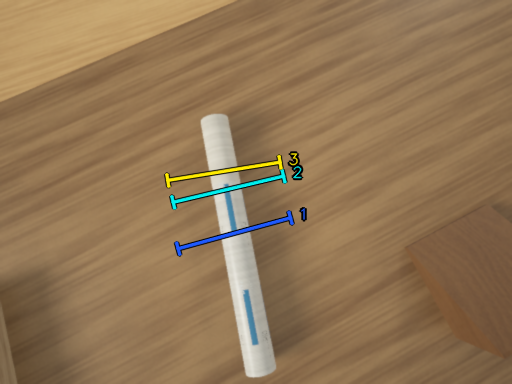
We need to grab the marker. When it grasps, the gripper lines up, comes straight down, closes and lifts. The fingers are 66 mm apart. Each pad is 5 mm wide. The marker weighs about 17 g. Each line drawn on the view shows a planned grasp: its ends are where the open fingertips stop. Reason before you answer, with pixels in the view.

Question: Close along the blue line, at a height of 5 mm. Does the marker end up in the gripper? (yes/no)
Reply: Open fingertips: (178, 248) and (290, 217)
Way in: clear.
The fingers overlap it by 12 mm from their tips.
Width at the pads: 15 mm
Once gripped, the pads press on it head-on.
Weight: about 17 g
Center of mass: (236, 235), 2 mm horizontally from the middle of where it's gripped
The pads can hold that.
Answer: yes
